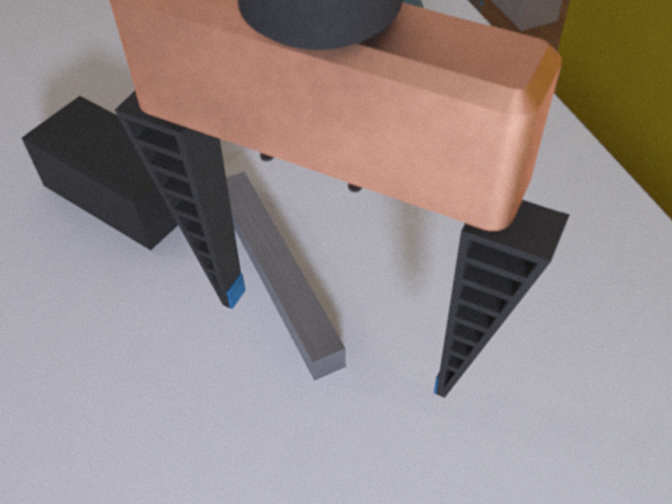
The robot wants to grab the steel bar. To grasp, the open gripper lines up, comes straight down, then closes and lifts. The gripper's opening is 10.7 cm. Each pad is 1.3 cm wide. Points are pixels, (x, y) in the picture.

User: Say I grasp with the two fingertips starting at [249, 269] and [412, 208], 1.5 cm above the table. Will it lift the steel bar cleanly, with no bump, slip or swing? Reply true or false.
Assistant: true
